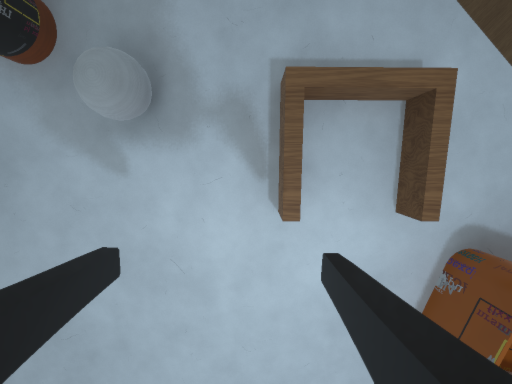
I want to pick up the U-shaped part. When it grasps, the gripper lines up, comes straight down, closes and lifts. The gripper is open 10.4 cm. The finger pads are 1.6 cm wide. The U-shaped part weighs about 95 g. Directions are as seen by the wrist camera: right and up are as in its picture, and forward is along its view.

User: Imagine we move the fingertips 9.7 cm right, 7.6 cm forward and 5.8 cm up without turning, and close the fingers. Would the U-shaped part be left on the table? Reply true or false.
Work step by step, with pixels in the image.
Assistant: Open fingertips: (286, 166) and (406, 169)
Their height above the table: 1.6 cm
Way in: a finger hits the U-shaped part at (428, 162).
Answer: true

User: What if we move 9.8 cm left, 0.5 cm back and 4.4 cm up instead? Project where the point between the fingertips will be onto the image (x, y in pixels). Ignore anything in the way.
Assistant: (20, 177)

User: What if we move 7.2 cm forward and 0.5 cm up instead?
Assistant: (235, 229)

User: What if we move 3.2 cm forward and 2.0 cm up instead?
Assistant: (229, 216)

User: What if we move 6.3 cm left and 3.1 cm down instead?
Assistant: (98, 323)
